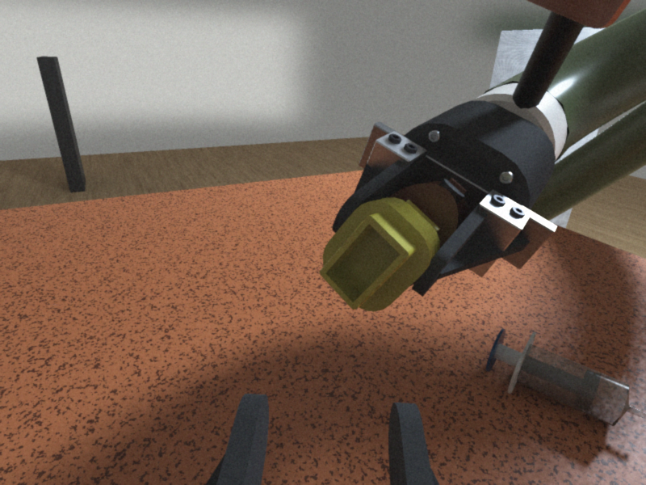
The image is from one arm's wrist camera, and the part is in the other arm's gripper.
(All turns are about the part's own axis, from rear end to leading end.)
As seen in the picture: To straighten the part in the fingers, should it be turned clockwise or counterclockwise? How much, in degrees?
10.3° counterclockwise
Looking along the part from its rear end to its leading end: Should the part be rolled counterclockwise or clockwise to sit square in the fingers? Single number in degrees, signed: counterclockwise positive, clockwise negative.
-10.3
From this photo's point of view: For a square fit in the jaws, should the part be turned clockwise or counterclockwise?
counterclockwise
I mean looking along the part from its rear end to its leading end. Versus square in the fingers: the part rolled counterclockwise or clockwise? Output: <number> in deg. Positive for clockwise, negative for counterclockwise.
-10.3
